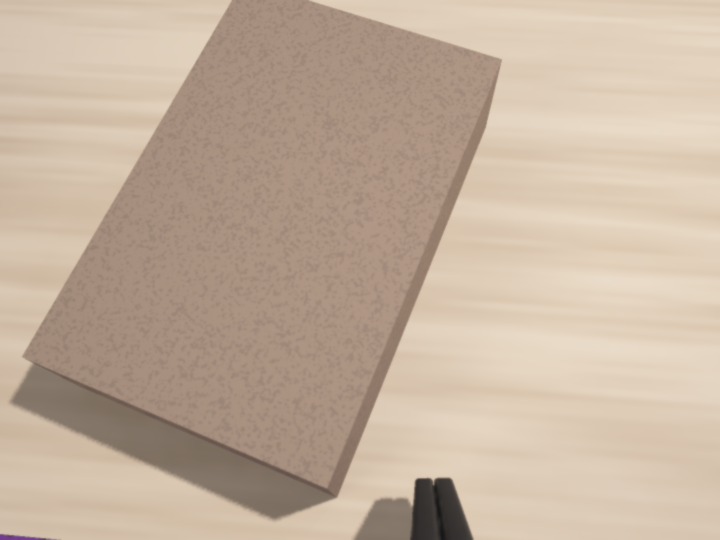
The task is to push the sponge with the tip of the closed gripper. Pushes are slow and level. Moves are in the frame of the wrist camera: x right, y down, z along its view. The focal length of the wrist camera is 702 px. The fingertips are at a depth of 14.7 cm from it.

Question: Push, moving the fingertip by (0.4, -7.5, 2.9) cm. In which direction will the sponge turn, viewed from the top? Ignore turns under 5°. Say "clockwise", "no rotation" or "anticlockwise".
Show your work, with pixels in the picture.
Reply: The push goes from (433, 493) to (438, 156).
In the picture, it goes mostly up.
The center of mass is at (287, 225).
The push's line passes right of the center of mass.
Pushing up, right of the center of mass, turns it counterclockwise.
Answer: anticlockwise
